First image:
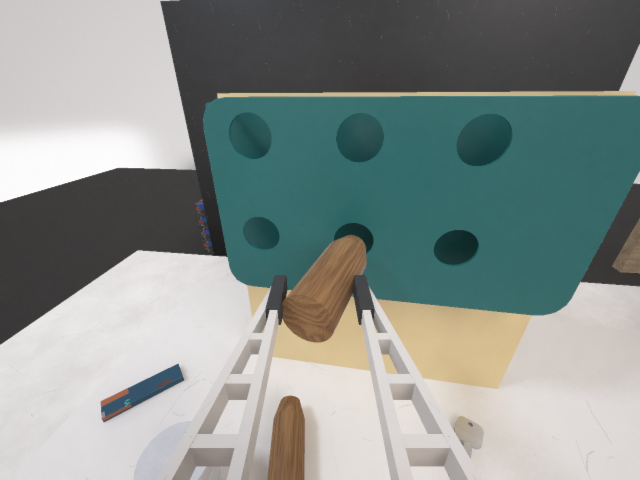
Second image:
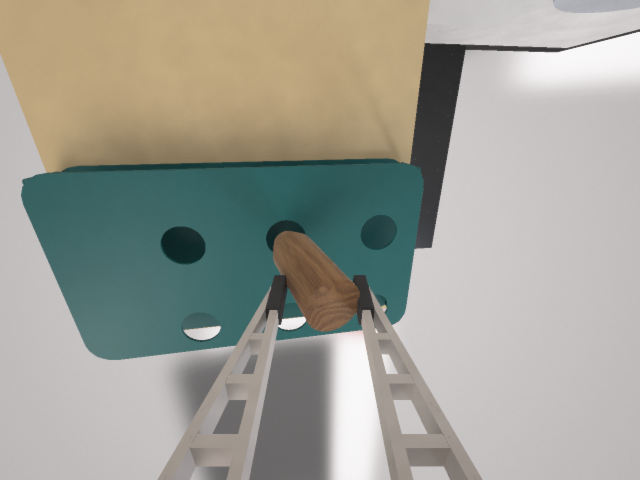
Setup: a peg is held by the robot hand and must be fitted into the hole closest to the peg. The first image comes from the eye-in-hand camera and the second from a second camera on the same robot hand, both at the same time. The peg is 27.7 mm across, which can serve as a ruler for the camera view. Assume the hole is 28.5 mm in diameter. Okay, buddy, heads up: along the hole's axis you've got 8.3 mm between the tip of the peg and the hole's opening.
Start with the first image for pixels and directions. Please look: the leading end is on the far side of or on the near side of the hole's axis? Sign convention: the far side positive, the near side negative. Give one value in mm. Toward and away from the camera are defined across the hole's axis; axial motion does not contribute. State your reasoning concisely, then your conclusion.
The first image: leading end at (352, 247), hole at (353, 241)
The second image: leading end at (286, 243), hole at (286, 239)
Let g be the gap along the axis, d the offset away from the first image's camera, and s the offset to the right in the first image
s ≈ 0.1 mm
In the first image it looks 4.2 mm out along the axis: 0.47 g + 0.88 d = 4.2
In the second image it looks 2.9 mm out along the axis: 0.39 g - 0.91 d - 0.13 s = 2.9
Solving: g = 8.3 mm, d = 0.3 mm
Answer: 0.3
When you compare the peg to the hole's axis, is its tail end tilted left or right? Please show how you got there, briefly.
Leading end at (352, 247)
50 mm back along its center line: (326, 288)
If it were straight, that would be at (347, 292)
The difference has a component of 20.8 px left
At about 1.86 px/mm, that's 20.8 / 1.86 = 11.2 mm
Its tail end leans asin(11.2 / 50) = 13° that way, so its leading end points right
Answer: left
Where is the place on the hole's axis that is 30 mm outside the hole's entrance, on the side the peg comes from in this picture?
(350, 263)
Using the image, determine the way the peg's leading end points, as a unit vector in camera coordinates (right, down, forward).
[0.38, -0.42, 0.82]
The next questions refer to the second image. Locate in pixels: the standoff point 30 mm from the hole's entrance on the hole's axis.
(289, 257)
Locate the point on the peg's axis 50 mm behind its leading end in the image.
(313, 278)
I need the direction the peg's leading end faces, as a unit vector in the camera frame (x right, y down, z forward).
[-0.38, -0.37, 0.85]
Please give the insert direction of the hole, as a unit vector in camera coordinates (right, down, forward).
[-0.17, -0.39, 0.91]
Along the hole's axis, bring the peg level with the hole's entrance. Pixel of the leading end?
(286, 238)
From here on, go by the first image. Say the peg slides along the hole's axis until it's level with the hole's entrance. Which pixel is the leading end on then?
(353, 241)
